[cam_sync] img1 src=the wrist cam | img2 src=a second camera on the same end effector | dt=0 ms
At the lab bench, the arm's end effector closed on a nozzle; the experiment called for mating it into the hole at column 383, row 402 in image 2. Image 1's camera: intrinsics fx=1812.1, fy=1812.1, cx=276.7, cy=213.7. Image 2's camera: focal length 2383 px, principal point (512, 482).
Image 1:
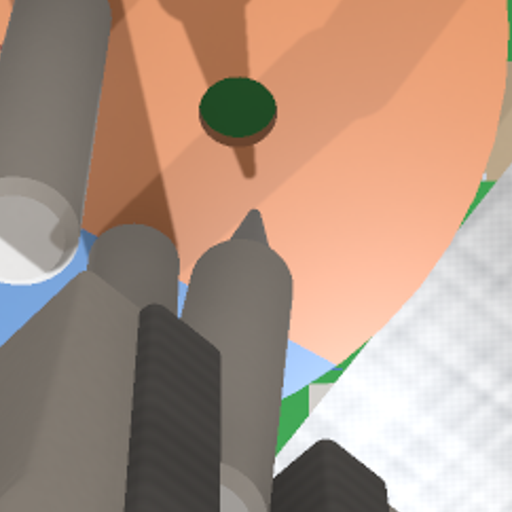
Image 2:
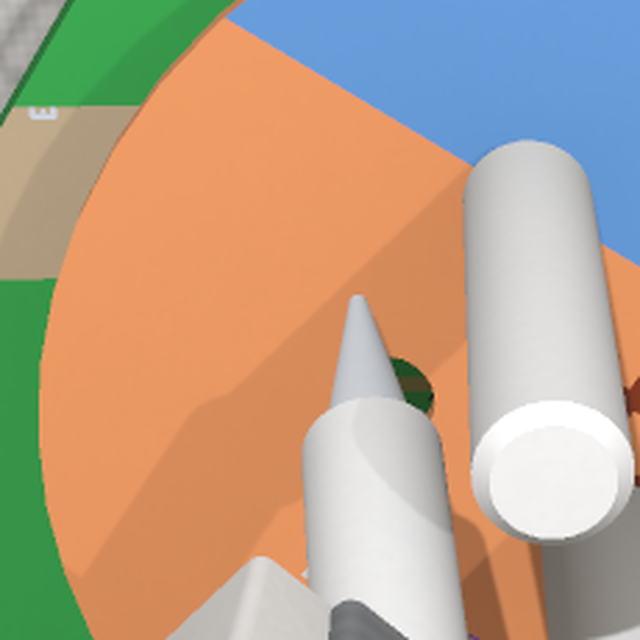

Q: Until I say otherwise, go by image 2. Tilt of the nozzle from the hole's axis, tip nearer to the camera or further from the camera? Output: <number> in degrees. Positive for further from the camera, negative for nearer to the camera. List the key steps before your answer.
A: Tip at (358, 302)
30 mm back along its center line: (382, 570)
If it were straight, that would be at (344, 510)
The difference has a component of 62.0 px further from the camera
At about 14.24 px/mm, that's 62.0 / 14.24 = 4.4 mm
Its tail end leans asin(4.4 / 30) = 8° that way, so its tip points nearer to the camera
=> -8
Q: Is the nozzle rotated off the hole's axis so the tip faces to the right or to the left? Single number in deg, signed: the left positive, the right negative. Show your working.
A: Tip at (358, 302)
30 mm back along its center line: (382, 570)
If it were straight, that would be at (344, 510)
The difference has a component of 41.2 px to the right
At about 16.52 px/mm, that's 41.2 / 16.52 = 2.5 mm
Its tail end leans asin(2.5 / 30) = 5° that way, so its tip points to the left
=> 5
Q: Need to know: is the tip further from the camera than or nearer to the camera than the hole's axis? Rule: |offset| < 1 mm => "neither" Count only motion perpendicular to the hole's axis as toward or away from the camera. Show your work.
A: Image 2: tip at (358, 302), hole at (383, 402)
Image 1: tip at (254, 214), hole at (237, 112)
Let g be the gap along the axis, d the offset away from image 2's camera, and s the offset to the right in image 2
s ≈ -2.2 mm
In image 2 it looks -7.0 mm out along the axis: 0.45 g + 0.89 d + 0.01 s = -7.0
In image 1 it looks 10.0 mm out along the axis: 0.44 g - 0.9 d - 0.06 s = 10.0
Solving: g = 3.1 mm, d = -9.4 mm
=> nearer
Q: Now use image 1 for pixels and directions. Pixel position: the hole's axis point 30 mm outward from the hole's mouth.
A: (238, 274)
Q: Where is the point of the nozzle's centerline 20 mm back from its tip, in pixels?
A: (239, 295)
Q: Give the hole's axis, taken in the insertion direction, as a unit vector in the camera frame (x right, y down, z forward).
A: [-0.02, -0.49, 0.87]
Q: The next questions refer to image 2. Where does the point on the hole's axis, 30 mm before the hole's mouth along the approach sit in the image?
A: (375, 617)
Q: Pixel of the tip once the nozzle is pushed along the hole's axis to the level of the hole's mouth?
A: (359, 284)
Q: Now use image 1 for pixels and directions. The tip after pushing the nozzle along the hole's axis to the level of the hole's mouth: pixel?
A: (254, 199)
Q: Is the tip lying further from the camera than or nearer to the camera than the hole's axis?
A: further
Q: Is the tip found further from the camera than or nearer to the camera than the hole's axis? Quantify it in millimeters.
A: 9.6 mm further
